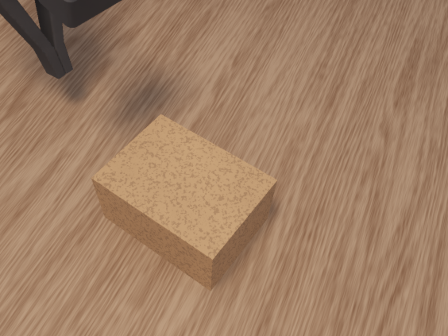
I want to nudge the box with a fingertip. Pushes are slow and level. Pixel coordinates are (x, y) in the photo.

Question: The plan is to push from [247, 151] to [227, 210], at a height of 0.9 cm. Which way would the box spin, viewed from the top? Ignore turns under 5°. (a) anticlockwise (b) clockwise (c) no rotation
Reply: b
